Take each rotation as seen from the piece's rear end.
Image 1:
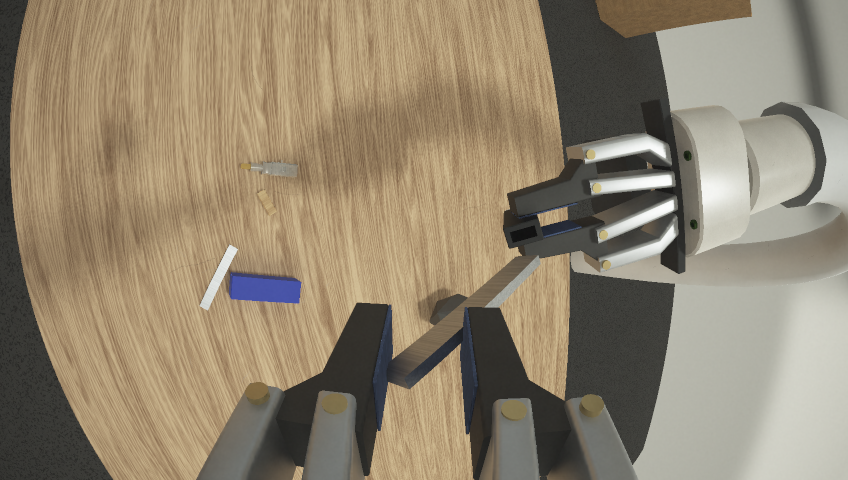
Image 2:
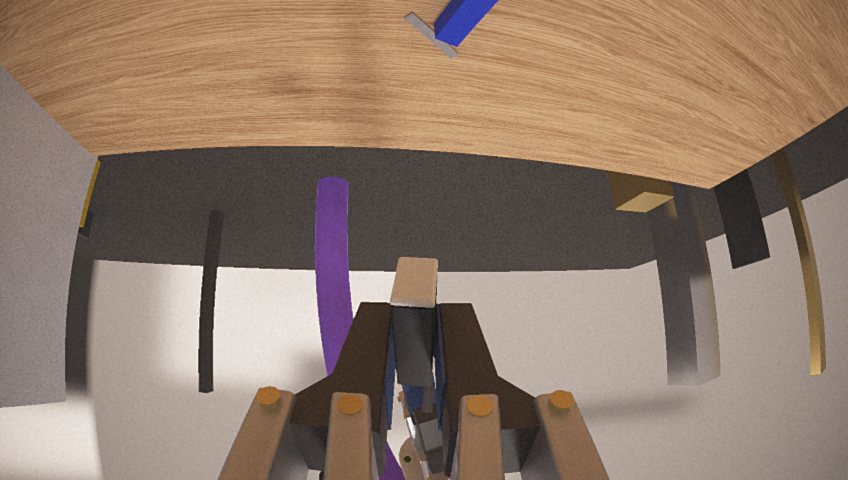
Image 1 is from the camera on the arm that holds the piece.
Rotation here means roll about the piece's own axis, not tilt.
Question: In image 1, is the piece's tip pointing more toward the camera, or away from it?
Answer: away
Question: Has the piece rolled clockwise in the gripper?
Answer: no
